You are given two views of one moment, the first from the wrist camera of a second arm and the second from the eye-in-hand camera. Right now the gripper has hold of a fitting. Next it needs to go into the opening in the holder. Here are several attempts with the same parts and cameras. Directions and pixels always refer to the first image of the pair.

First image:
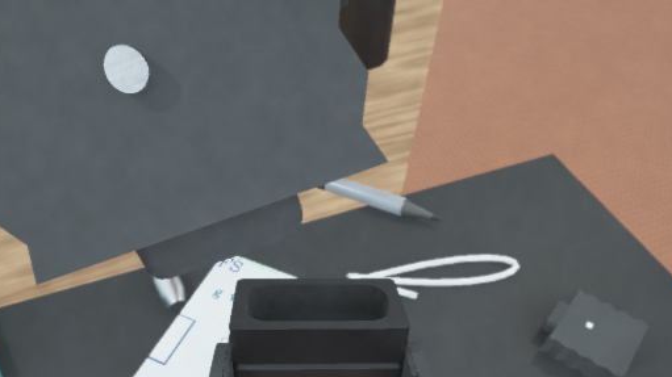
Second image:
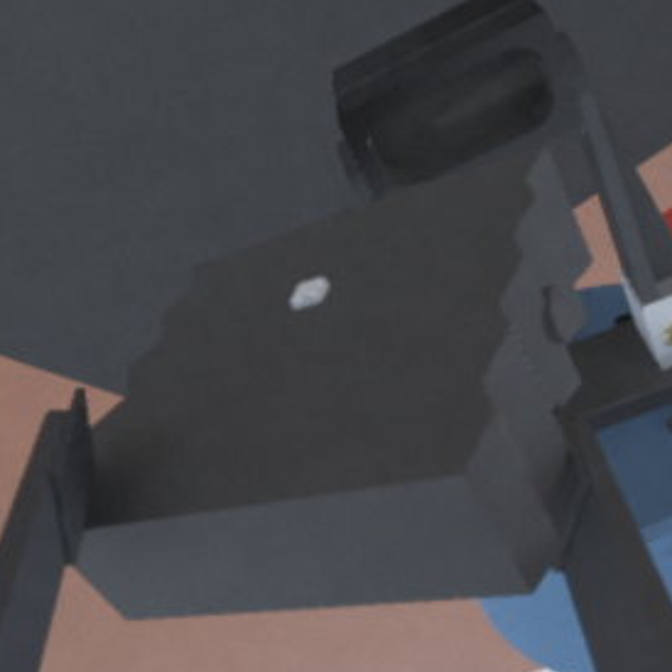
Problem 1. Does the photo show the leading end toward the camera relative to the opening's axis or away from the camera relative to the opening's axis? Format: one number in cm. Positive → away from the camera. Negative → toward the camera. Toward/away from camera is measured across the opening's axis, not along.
-0.46
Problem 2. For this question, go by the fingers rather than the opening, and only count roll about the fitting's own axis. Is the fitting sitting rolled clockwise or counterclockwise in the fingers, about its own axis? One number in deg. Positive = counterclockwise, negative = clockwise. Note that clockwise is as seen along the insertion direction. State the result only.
33
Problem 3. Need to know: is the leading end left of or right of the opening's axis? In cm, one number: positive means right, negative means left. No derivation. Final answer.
-1.67
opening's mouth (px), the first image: (317, 301)
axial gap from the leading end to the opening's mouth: 1.53 cm

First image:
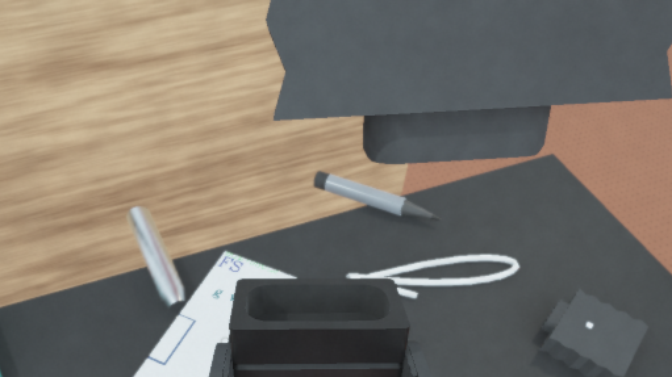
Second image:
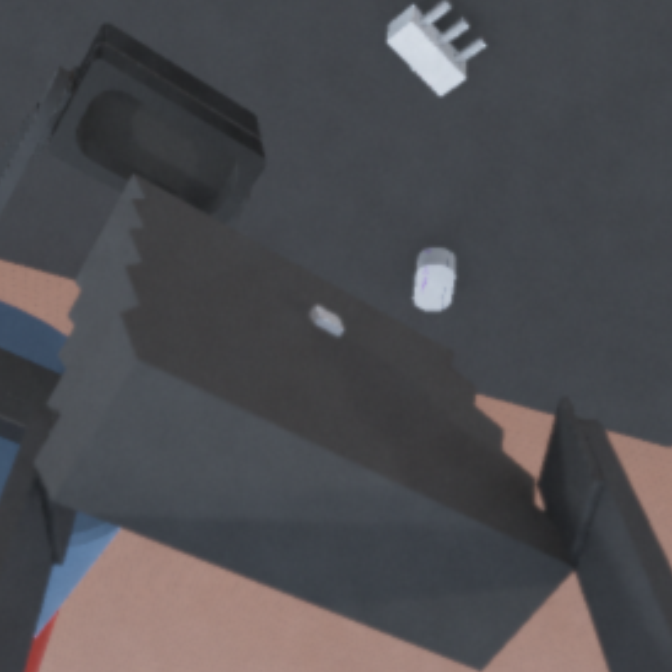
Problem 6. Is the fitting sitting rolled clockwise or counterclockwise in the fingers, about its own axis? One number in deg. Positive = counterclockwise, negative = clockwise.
-31
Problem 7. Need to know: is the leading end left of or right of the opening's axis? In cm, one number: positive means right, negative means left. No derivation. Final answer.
2.12
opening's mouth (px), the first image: (317, 301)
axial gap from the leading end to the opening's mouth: 2.98 cm
